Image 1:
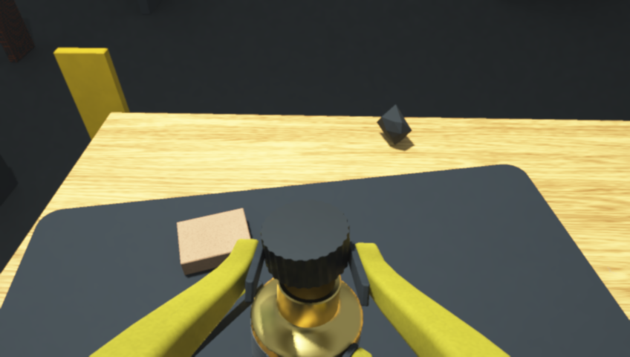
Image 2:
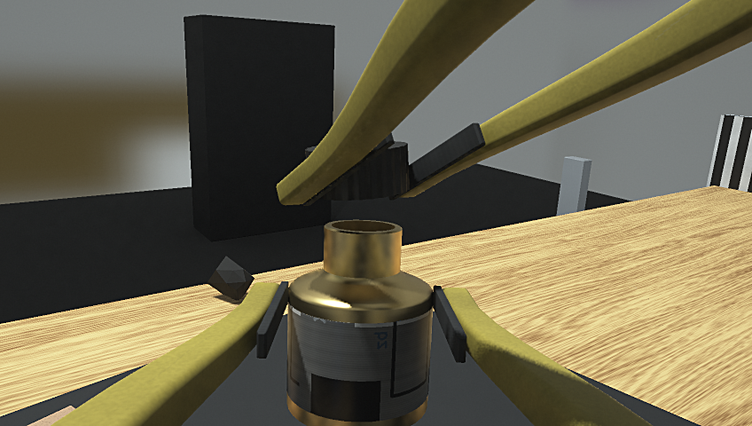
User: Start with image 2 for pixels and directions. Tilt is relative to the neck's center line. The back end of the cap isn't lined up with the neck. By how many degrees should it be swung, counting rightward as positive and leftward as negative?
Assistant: +5.3°
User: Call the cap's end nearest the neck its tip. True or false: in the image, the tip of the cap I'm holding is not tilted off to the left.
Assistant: True
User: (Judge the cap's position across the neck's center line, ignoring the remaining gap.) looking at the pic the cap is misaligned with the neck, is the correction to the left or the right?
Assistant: to the right
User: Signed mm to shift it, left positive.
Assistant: -1.4 mm
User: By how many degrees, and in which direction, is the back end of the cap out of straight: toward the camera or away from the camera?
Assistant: 4.2°, toward the camera
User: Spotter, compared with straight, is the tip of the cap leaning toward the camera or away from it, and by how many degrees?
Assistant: Away from the camera, 4.2°
